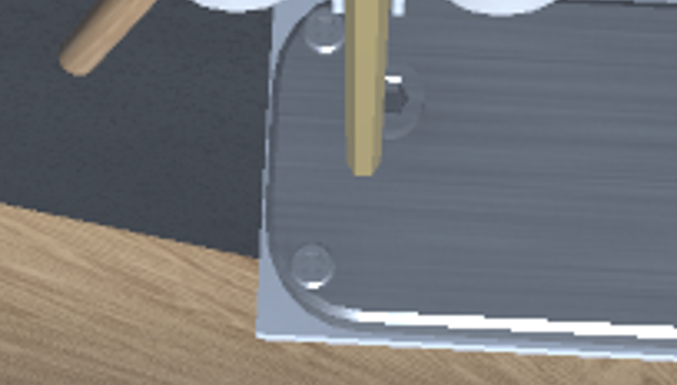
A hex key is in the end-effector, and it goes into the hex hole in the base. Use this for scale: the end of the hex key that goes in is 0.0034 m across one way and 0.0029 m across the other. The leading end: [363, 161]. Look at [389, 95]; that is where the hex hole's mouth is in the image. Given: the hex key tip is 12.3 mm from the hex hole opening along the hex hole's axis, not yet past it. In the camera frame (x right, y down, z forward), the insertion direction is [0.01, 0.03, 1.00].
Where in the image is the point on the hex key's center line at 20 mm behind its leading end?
[365, 87]
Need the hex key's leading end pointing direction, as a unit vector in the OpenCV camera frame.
[0.00, 0.11, 0.99]
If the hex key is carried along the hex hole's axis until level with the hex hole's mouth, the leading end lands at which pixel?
[362, 190]
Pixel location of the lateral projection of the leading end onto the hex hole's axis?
[392, 59]
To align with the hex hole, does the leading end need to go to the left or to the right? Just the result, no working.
Right
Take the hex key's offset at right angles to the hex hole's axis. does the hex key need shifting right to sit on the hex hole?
yes
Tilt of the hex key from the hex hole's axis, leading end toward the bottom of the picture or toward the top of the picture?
Down
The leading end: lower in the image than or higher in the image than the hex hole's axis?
Lower
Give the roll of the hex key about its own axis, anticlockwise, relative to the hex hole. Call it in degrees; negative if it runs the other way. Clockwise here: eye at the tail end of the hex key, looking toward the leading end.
2
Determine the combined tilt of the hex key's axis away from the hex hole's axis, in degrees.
4°
